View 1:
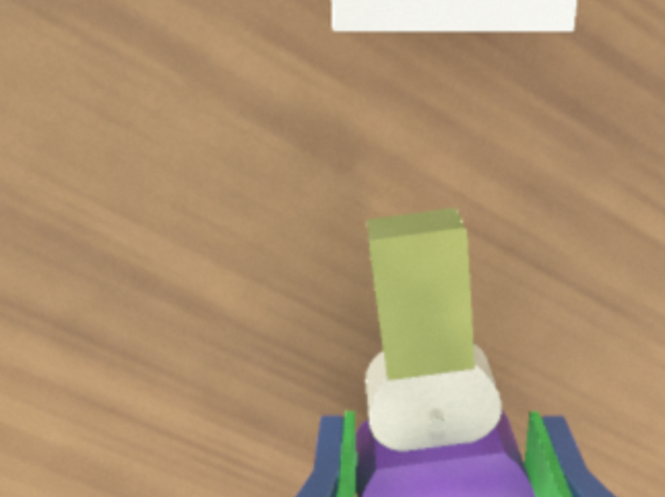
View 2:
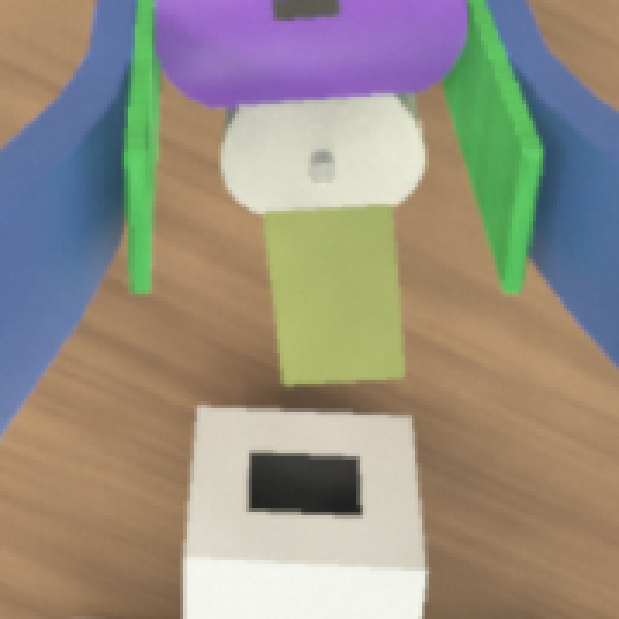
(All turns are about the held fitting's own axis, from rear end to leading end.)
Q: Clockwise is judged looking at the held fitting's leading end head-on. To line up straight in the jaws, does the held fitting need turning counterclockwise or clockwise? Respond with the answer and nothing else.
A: Clockwise
